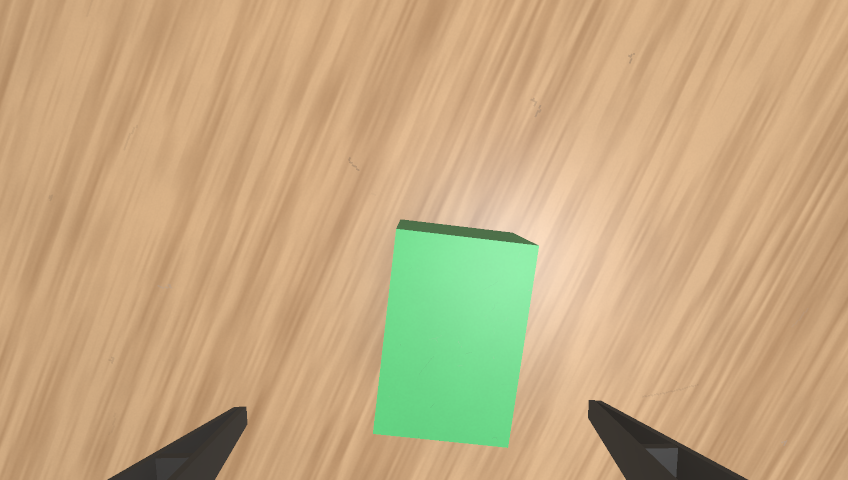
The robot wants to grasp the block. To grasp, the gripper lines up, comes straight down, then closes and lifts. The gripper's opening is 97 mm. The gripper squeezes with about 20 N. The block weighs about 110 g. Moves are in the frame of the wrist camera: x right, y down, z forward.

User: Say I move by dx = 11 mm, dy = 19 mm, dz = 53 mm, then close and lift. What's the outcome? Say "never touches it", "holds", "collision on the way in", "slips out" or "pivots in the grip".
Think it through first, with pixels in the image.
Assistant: Open fingertips: (327, 411) and (568, 406)
Their height above the table: 9 mm
Way in: clear.
The fingers overlap it by 30 mm from their tips.
They meet a corner or a slope.
That's too steep for friction to hold.
Answer: slips out

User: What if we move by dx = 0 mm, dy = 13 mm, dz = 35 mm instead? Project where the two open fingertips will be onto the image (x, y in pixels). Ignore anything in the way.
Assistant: (285, 413) and (552, 408)

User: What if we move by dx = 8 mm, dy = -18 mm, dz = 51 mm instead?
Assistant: (317, 318) and (560, 315)

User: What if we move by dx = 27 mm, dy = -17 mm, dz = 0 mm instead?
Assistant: (341, 354) and (681, 349)

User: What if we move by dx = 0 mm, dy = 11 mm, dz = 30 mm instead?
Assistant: (280, 411) and (555, 406)
